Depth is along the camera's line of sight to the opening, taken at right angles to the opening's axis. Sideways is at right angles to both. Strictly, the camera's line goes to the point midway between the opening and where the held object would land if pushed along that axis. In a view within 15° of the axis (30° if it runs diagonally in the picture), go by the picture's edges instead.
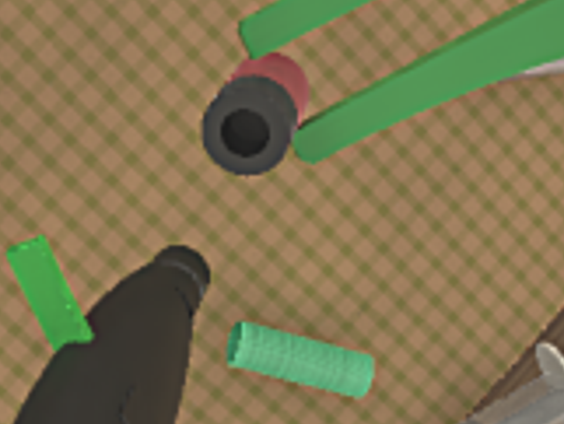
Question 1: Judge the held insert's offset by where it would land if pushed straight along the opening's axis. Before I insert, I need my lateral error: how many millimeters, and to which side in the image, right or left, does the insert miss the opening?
2 mm, right
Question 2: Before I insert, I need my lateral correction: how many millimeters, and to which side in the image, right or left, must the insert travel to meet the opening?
2 mm, left
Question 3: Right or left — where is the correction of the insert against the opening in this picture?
Left
